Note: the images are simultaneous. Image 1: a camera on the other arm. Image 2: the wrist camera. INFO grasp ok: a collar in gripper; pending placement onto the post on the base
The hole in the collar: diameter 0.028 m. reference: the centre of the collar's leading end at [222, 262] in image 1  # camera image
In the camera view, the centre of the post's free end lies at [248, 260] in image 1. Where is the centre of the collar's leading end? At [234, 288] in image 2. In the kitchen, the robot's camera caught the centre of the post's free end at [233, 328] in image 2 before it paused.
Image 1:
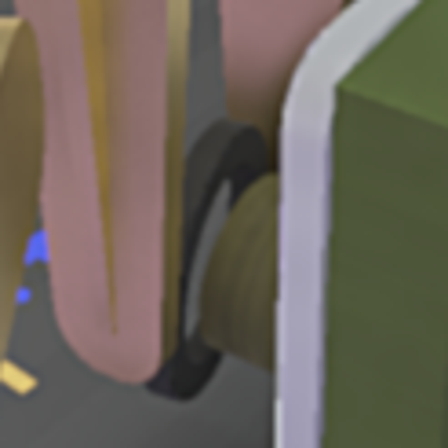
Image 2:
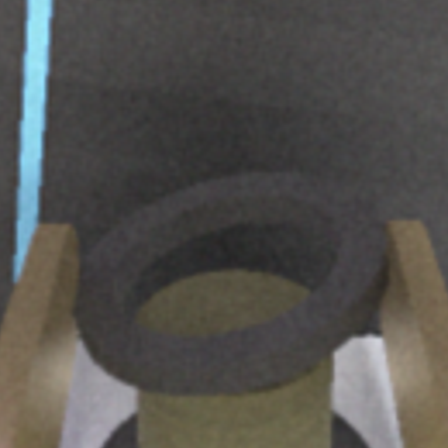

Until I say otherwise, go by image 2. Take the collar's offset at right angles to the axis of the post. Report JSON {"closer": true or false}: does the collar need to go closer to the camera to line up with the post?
{"closer": true}
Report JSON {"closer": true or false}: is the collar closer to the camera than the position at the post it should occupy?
{"closer": false}
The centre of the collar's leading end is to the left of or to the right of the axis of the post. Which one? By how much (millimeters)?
0.0 mm
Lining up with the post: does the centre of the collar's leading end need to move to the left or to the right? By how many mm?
0.0 mm
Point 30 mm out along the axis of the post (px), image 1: [72, 186]
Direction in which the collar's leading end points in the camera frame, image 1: [0.96, 0.20, -0.20]
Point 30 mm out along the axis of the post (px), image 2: [232, 107]
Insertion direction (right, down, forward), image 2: [0.00, 0.87, 0.49]
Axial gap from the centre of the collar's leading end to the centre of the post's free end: 4.3 mm
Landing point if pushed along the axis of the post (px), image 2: [234, 316]
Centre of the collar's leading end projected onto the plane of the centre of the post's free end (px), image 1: [248, 273]
